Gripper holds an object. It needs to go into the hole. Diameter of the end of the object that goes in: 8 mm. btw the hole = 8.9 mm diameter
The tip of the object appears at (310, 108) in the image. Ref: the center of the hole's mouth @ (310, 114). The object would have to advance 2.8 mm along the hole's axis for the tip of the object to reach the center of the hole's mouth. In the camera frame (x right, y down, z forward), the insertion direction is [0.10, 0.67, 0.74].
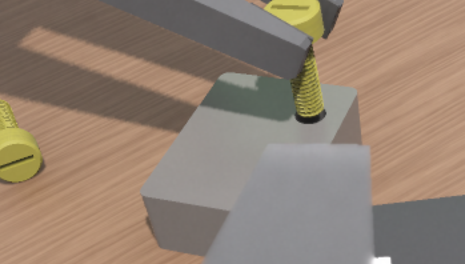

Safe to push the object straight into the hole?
Not yet. Tilt the object's upper end 3 degrees right, pivoting on its leading end. Move the object 1.3 mm farther from the camera. Then slide it straight in.
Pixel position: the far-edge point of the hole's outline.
(309, 105)
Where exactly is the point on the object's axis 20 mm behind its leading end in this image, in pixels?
(297, 45)
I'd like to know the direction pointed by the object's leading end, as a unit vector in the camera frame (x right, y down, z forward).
[0.14, 0.68, 0.72]
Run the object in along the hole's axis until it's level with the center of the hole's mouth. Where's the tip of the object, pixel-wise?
(311, 117)
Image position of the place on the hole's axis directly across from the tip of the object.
(309, 106)
